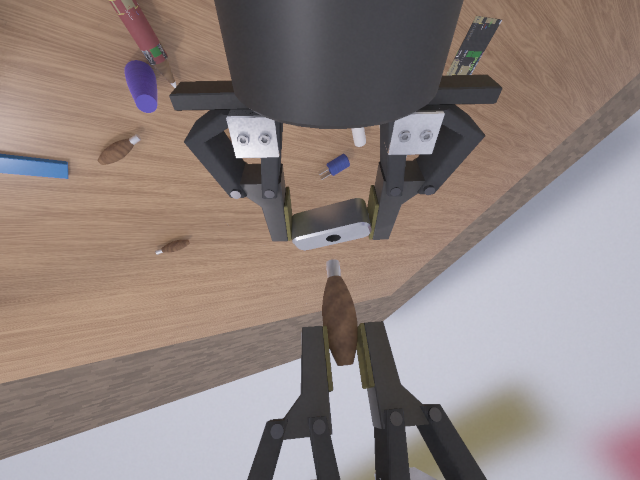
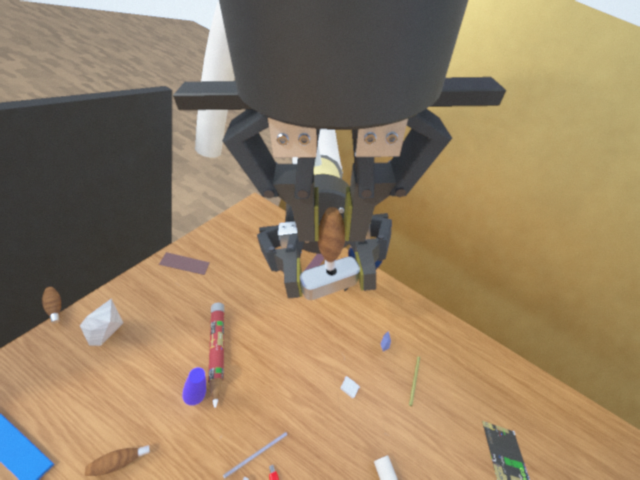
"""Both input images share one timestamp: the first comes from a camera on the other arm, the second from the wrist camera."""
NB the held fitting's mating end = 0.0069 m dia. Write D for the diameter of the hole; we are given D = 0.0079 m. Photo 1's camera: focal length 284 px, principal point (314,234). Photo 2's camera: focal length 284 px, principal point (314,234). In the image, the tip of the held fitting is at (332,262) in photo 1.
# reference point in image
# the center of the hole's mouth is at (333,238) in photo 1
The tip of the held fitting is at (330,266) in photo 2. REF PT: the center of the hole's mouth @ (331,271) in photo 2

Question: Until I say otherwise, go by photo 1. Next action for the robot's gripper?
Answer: Move the held fitting 2.0 mm right and 3.9 mm closer to the camera. Then guide it straight in.
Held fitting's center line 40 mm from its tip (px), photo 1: (342,343)
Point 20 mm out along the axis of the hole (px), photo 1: (338,273)
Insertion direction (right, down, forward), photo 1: [-0.08, -0.87, 0.49]
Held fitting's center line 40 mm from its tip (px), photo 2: (331,223)
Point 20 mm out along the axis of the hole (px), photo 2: (332,253)
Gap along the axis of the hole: 11.8 mm
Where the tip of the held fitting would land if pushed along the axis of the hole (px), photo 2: (329,276)
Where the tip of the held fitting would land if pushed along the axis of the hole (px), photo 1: (330,242)
